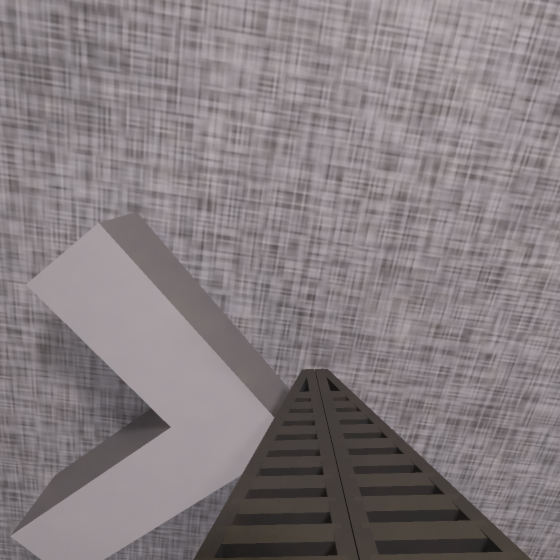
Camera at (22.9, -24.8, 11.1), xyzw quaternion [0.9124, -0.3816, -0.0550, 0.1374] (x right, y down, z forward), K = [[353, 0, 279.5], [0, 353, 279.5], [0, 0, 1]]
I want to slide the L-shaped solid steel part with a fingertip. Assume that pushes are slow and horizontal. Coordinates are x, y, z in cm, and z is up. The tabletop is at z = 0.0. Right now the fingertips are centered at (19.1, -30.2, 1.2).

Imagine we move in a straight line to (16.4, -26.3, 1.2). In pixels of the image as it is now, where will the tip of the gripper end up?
(166, 361)

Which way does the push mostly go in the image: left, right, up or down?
left

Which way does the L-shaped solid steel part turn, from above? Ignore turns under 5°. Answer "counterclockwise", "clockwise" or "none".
counterclockwise
